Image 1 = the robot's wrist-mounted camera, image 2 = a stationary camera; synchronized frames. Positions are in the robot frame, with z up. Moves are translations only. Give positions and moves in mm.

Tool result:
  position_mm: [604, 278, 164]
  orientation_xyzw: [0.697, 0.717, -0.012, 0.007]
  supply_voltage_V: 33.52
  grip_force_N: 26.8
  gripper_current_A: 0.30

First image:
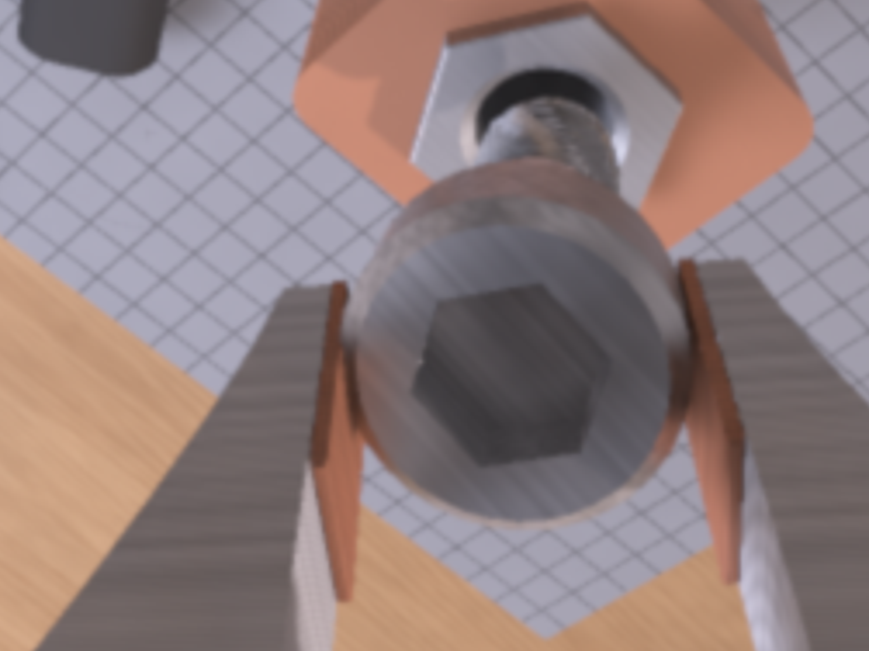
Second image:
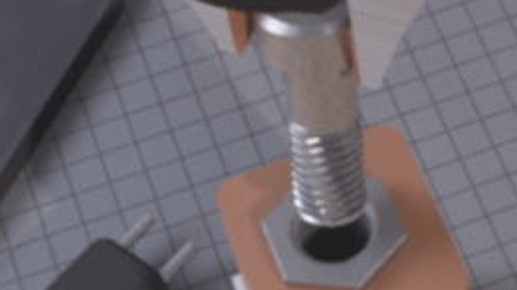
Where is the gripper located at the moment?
[604, 278, 164]
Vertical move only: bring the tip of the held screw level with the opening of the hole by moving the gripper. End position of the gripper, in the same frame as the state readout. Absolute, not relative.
[604, 278, 154]
